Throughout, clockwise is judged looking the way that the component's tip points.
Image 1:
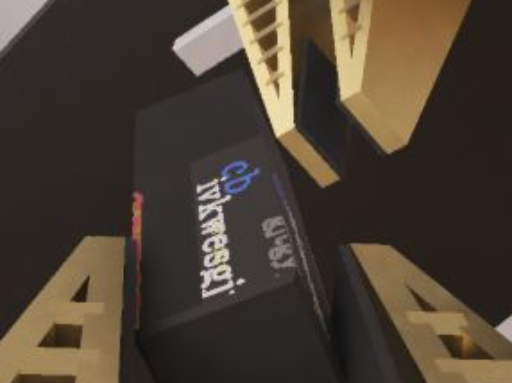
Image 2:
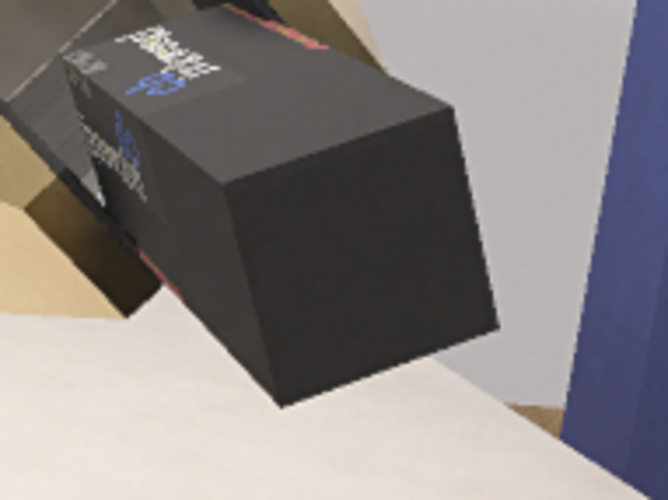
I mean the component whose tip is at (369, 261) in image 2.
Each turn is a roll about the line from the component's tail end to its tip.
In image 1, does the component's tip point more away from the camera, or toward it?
Away
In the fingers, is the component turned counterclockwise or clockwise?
Counterclockwise
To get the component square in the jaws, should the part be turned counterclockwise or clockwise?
Clockwise
